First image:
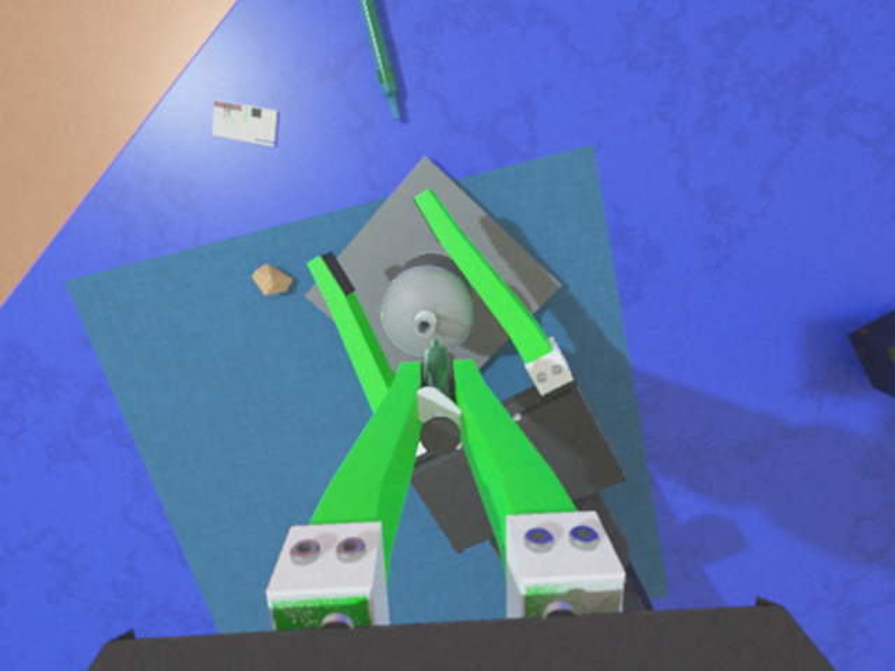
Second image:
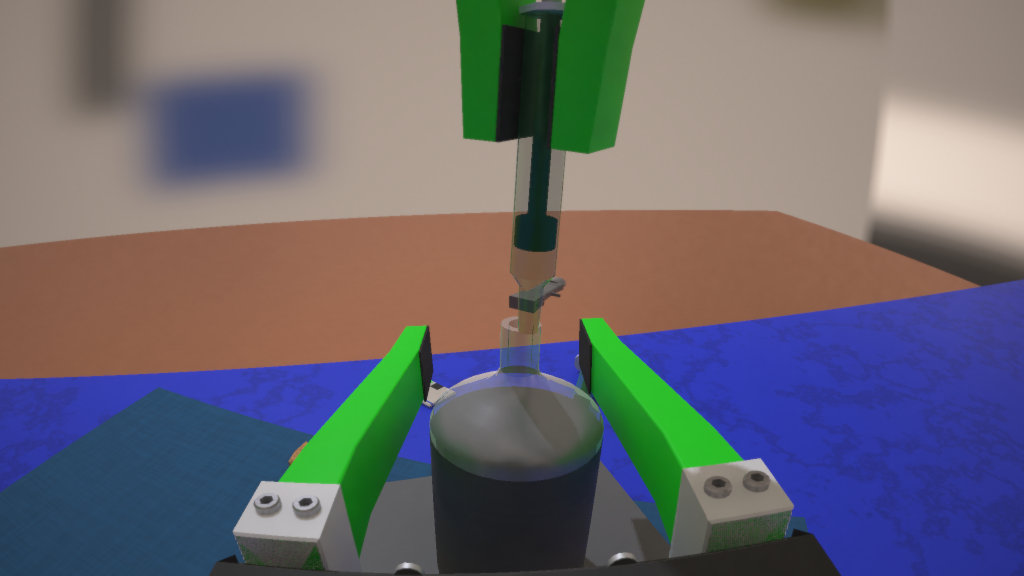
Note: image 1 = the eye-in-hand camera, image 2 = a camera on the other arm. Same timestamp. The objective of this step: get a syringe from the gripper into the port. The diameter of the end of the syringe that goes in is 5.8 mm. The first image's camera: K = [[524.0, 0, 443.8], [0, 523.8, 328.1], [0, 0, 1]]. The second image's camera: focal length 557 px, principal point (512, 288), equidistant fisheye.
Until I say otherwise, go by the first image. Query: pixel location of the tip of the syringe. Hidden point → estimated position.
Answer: (436, 343)
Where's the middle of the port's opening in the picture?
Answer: (424, 327)
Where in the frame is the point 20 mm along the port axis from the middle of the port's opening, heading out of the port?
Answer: (421, 339)
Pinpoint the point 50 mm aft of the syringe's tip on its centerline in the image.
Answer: (438, 388)
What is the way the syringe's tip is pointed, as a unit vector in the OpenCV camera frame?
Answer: [-0.03, -0.29, 0.96]
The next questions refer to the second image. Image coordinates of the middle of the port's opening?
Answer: (521, 323)
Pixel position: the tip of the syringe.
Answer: (528, 330)
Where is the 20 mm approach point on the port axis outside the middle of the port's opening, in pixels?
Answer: (524, 245)
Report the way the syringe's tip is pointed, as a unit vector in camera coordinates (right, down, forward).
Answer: [-0.06, 0.93, 0.37]
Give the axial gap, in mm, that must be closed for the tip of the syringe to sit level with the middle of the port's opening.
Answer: 2.1 mm
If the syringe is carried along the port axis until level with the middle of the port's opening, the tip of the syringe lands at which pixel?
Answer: (527, 338)
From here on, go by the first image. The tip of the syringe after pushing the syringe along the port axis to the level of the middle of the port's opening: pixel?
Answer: (436, 342)
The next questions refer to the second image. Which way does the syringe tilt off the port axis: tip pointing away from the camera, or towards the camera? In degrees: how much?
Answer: Away, 3 degrees
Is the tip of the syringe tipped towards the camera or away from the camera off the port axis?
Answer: Away
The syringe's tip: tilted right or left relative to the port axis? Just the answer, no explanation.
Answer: Left
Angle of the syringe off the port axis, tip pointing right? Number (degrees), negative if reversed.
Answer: -2
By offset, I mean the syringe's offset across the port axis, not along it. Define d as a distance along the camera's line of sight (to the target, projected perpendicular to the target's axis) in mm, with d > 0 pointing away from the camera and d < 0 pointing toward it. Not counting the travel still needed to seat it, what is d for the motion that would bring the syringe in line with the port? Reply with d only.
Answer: 8.8
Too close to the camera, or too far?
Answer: Too close.
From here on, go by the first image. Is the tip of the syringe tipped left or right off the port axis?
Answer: Left
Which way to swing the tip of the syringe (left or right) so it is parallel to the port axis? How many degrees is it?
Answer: Right, 3 degrees
